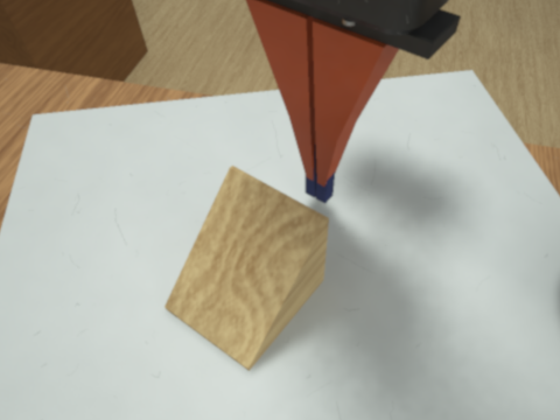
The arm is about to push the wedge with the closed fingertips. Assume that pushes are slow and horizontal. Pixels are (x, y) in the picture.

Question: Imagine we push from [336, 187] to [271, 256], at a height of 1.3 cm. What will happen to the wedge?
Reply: It slides along with almost no turn.
